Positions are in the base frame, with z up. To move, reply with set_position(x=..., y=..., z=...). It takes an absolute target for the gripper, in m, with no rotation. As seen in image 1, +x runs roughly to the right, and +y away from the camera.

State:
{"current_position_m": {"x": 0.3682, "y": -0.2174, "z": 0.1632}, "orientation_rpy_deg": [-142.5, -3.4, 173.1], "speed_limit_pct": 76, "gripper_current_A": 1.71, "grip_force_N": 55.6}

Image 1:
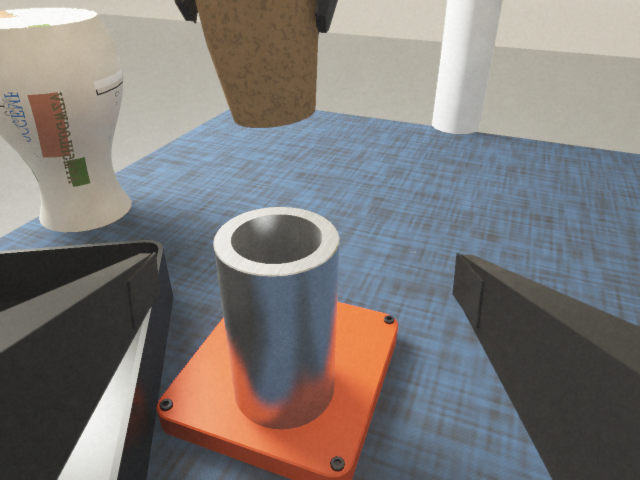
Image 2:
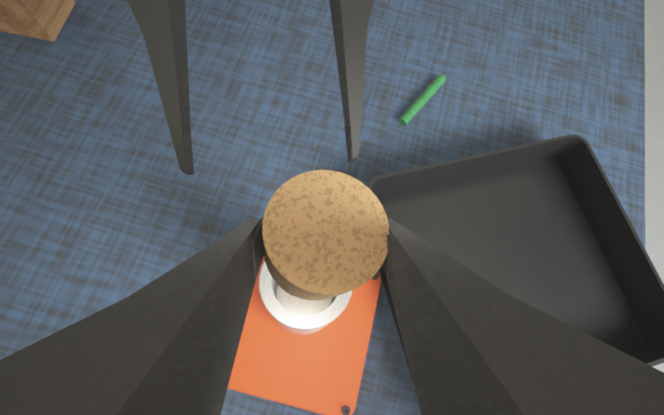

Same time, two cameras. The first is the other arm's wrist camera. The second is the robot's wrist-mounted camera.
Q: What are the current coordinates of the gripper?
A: {"x": 0.3682, "y": -0.2174, "z": 0.1632}
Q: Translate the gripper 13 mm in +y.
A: set_position(x=0.3682, y=-0.2044, z=0.1632)
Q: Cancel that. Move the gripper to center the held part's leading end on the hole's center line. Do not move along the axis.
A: set_position(x=0.3670, y=-0.2181, z=0.1632)
